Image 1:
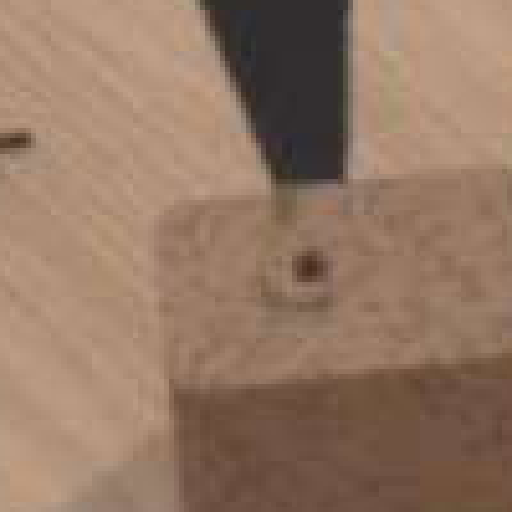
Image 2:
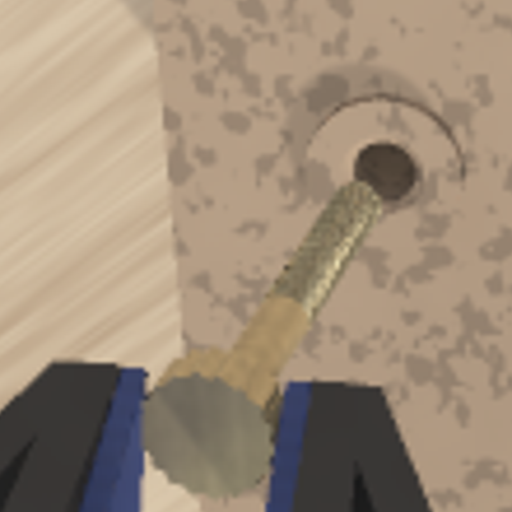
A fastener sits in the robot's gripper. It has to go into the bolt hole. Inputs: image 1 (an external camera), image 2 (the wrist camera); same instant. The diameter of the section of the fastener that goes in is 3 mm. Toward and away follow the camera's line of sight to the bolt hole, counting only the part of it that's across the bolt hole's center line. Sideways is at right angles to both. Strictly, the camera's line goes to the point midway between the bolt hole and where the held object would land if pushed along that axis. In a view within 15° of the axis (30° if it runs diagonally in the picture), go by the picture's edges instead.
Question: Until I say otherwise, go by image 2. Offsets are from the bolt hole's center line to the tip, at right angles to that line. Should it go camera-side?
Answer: No.

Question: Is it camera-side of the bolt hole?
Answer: Yes.

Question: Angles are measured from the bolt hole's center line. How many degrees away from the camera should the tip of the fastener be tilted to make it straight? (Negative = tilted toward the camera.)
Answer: 6°

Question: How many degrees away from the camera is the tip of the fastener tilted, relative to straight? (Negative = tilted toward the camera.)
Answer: -6°

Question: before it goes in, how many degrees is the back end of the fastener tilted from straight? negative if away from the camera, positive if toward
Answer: -6°

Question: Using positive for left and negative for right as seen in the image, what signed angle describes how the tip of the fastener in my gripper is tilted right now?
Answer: -5°

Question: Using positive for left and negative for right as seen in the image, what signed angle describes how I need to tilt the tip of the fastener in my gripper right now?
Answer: 5°
